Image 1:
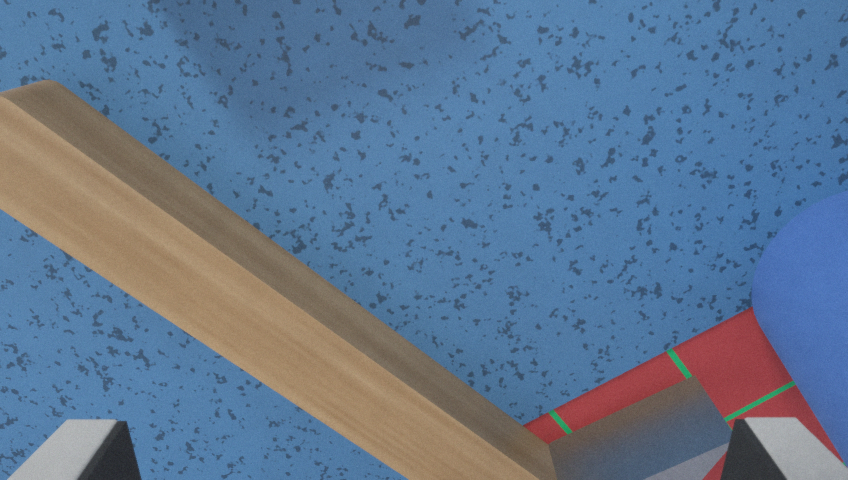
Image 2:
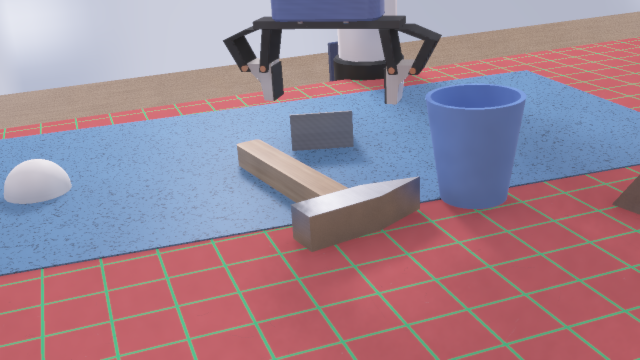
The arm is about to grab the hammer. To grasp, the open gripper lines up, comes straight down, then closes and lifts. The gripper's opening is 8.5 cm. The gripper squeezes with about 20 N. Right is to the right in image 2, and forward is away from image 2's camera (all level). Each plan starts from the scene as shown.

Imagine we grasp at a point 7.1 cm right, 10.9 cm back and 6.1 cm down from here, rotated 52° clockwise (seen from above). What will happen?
A finger hits the hammer on the way in.

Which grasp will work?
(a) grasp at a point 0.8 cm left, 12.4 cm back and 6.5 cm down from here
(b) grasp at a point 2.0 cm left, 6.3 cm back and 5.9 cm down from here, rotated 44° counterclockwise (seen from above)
(b)

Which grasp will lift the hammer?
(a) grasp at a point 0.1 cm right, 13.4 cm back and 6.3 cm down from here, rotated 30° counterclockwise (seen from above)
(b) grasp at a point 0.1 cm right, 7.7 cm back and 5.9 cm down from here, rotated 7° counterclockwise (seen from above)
(b)
